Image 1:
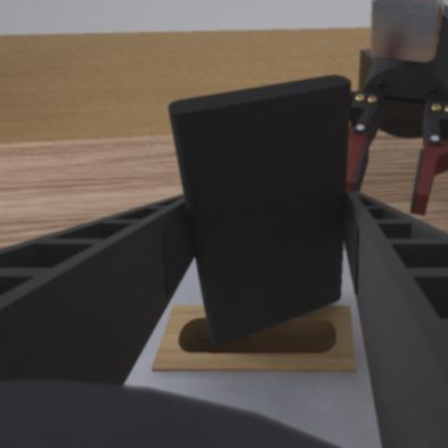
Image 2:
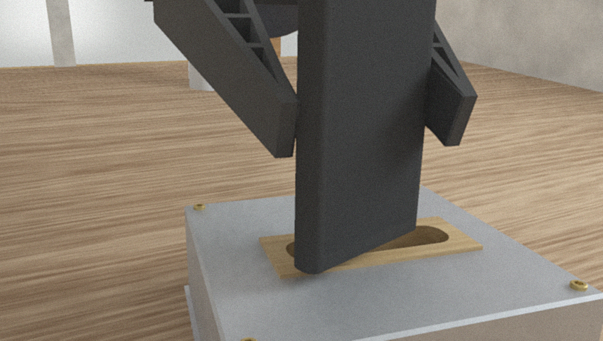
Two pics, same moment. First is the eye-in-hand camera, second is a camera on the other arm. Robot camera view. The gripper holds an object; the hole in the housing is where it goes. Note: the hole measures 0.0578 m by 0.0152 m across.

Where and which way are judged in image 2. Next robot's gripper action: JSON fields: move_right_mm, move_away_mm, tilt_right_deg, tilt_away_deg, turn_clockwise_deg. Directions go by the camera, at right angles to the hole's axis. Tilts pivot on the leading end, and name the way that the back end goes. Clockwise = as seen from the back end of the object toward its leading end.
{"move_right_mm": 3.1, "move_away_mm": 9.7, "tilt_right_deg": 0, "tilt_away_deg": 0, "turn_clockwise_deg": 26}

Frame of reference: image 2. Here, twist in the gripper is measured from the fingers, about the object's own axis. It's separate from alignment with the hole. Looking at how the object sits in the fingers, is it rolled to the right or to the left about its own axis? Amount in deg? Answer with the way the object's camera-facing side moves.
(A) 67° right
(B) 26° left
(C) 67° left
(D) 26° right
D
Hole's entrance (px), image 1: [258, 334]
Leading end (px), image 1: [278, 313]
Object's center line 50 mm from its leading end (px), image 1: [272, 206]
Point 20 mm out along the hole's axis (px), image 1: [254, 296]
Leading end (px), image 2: [359, 245]
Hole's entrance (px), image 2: [369, 241]
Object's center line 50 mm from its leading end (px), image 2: [368, 87]
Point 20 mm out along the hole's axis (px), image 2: [372, 185]
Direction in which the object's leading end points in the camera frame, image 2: [-0.02, 0.96, 0.30]
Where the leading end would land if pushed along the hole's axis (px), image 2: [359, 253]
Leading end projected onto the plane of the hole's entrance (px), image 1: [278, 318]

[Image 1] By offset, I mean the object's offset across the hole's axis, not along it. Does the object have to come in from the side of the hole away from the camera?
Yes

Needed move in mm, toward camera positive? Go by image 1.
6 mm
